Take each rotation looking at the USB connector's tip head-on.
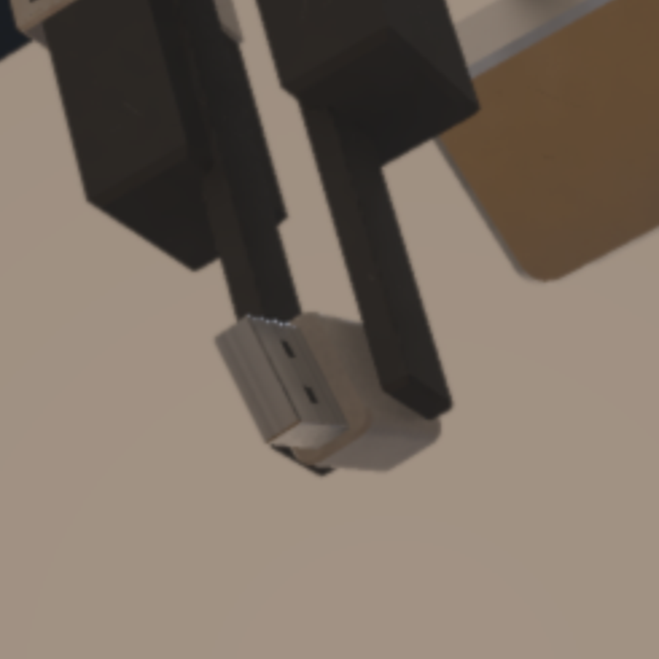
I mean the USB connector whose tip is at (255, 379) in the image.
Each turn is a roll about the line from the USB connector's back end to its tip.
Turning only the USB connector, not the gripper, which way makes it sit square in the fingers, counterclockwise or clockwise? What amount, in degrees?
Clockwise, 5°

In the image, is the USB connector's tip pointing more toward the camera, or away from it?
Toward
